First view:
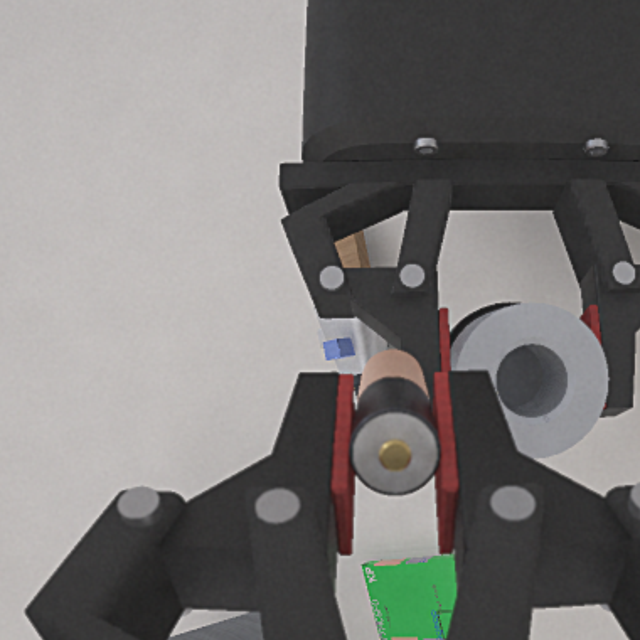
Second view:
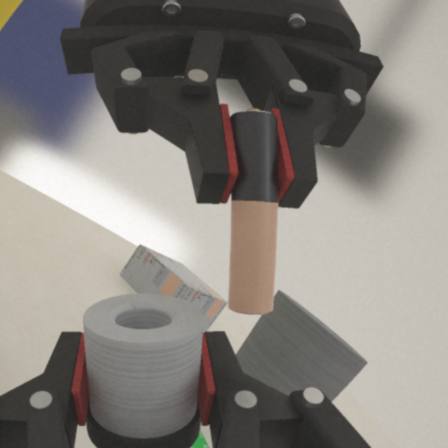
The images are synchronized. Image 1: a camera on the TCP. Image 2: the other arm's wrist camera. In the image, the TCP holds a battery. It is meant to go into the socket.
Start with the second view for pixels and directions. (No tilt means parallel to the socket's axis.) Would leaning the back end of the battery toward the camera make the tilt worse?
No
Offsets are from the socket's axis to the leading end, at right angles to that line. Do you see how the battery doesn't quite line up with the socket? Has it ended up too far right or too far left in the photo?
It's ended up too far right.
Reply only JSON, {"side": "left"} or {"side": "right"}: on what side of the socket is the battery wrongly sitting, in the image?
{"side": "right"}
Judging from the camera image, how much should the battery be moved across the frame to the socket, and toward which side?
24.4 mm toward the left
